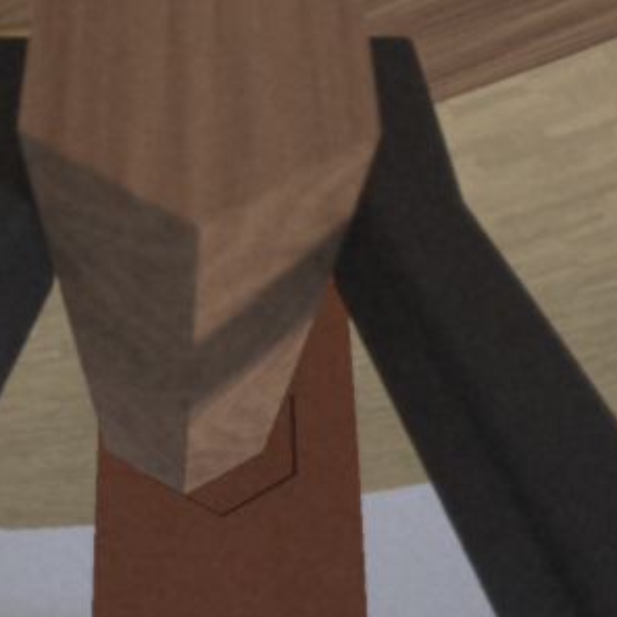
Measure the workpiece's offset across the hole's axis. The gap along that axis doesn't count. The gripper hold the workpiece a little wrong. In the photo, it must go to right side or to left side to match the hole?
Right side
